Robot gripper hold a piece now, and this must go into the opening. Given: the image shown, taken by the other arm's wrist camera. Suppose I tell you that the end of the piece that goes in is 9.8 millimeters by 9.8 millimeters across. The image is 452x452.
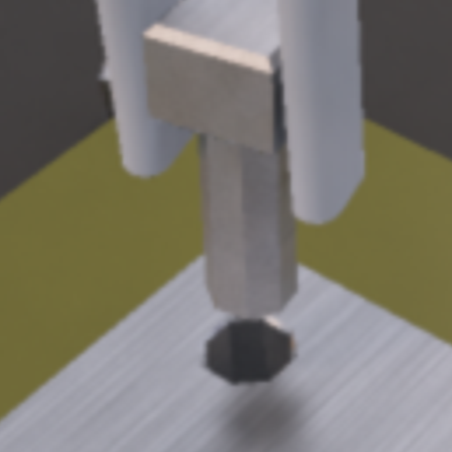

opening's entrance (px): [248, 348]
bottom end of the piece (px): [251, 289]
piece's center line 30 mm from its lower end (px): [244, 72]
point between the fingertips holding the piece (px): [243, 168]
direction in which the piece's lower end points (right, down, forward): [-0.05, 0.77, 0.64]
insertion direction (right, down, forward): [-0.01, 0.72, 0.69]
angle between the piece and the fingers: 4.7°
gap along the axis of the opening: 11 mm
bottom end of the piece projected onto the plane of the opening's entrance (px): [257, 354]
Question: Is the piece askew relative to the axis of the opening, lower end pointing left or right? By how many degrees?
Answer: left, 2.4°
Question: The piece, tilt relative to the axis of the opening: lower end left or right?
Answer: left
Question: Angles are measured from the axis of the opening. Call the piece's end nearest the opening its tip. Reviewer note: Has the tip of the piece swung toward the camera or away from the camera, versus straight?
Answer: The tip has swung 4.0° toward the camera.
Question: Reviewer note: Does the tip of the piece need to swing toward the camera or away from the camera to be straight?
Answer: The tip needs to swing 4.0° away from the camera.
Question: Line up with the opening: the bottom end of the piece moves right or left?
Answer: left
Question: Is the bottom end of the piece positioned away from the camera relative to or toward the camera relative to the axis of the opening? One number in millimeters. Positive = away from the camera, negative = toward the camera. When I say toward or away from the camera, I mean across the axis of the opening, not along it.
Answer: -1
